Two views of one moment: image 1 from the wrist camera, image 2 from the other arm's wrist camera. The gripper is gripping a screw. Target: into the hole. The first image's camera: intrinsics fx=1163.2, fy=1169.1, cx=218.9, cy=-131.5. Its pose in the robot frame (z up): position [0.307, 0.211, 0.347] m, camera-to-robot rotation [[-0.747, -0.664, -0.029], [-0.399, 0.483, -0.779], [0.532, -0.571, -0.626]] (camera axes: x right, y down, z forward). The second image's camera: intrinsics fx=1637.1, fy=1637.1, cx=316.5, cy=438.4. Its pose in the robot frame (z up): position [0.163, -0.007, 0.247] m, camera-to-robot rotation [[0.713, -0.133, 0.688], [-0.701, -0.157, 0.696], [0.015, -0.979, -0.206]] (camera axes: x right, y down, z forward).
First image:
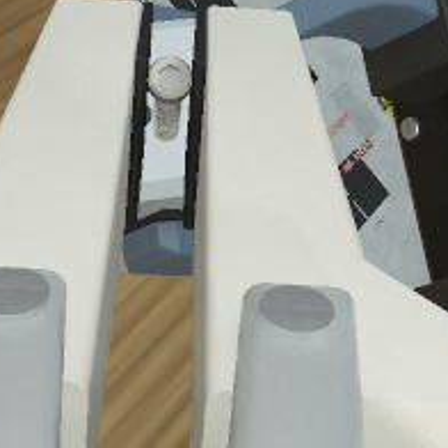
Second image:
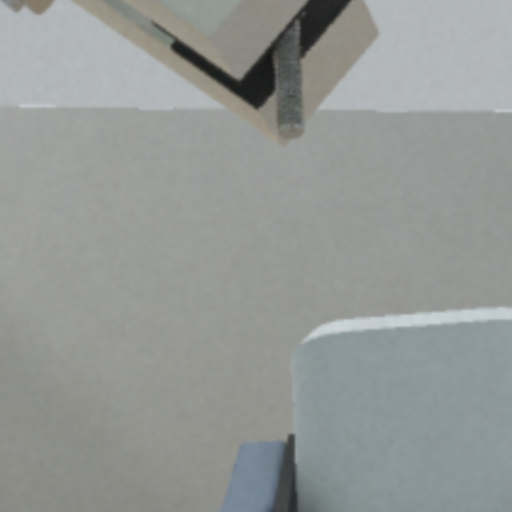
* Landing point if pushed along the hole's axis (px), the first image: (161,193)
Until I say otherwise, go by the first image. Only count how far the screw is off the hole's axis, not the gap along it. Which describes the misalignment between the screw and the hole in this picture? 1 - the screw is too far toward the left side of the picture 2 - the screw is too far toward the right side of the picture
2
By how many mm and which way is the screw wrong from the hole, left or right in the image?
3.4 mm right
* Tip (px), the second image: (290,132)
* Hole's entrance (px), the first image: (139,114)
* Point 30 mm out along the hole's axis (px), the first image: (140,31)
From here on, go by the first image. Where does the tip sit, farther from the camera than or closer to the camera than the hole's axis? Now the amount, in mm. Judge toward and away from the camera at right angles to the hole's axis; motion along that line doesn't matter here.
Closer, 10.8 mm
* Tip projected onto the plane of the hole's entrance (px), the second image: (301,367)
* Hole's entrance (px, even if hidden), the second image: (411,364)
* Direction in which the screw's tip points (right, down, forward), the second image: [0.04, 0.95, -0.32]
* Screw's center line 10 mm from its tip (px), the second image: (287,52)
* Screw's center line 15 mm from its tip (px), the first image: (169,84)
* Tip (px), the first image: (166,129)
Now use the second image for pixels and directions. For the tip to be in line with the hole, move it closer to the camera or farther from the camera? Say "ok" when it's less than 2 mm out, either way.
ok
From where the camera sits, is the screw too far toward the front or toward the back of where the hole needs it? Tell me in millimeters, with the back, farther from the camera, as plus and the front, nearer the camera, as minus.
-1.1 mm
